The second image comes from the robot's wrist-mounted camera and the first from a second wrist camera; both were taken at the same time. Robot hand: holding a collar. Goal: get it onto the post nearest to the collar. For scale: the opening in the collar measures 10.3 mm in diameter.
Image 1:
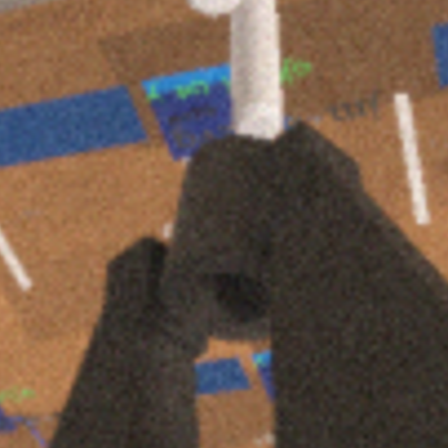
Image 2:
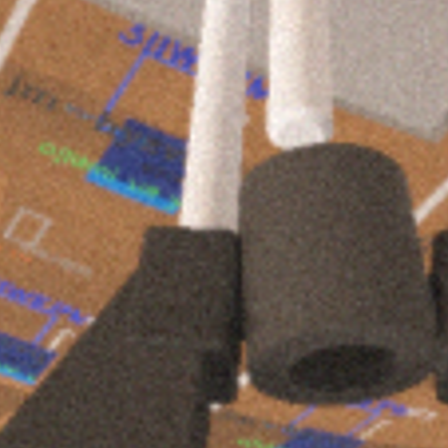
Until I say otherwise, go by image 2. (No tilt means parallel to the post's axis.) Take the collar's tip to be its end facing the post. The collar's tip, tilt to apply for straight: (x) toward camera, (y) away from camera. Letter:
y

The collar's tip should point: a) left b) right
b

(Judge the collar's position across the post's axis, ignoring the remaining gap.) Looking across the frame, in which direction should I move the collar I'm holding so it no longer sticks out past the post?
To the left.

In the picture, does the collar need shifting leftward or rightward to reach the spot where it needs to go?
It needs shifting leftward.

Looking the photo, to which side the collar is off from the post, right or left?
Right
